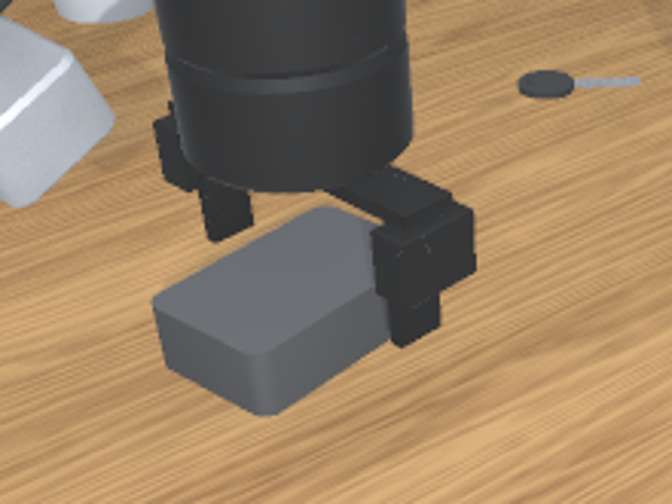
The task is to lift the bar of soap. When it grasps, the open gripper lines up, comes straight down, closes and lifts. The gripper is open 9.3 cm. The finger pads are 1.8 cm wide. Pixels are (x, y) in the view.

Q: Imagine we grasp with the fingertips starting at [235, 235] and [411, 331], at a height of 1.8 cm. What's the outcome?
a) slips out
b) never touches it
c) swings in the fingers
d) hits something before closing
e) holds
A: e
